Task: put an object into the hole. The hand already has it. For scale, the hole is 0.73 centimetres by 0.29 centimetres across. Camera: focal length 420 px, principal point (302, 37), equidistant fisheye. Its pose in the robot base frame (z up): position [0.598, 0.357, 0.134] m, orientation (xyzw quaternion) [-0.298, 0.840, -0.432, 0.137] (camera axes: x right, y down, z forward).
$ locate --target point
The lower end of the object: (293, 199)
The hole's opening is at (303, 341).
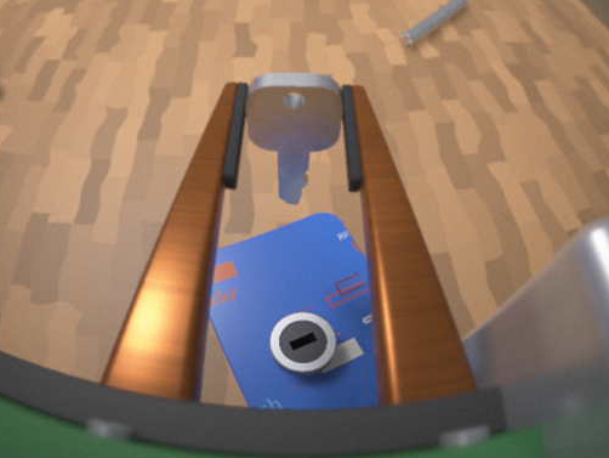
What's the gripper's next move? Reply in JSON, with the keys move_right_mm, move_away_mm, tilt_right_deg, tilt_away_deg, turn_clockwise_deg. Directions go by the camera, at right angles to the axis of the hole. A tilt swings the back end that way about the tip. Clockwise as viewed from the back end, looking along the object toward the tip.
{"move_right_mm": 4.6, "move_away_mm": -29.6, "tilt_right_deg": 1, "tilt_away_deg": -1, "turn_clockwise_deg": -26}

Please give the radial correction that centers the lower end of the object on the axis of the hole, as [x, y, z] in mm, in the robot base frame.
[-21.0, 21.4, 0.0]

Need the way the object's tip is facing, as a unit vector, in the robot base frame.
[-0.02, 0.01, -1.00]

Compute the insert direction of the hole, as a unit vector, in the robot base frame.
[0.00, 0.00, -1.00]

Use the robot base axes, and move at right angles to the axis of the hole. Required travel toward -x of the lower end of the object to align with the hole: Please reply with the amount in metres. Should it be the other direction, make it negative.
0.021

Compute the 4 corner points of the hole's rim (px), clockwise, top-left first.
(288, 342), (312, 331), (317, 340), (293, 351)

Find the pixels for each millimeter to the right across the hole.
3.7

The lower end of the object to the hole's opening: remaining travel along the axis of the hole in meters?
Unclear from nearly end-on: about 0.027 to 0.041 m. A side view would settle it.

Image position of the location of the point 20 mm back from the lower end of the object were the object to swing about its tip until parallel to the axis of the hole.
(294, 151)

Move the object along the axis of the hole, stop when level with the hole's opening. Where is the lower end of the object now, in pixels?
(292, 248)

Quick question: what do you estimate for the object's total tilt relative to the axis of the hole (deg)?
2°
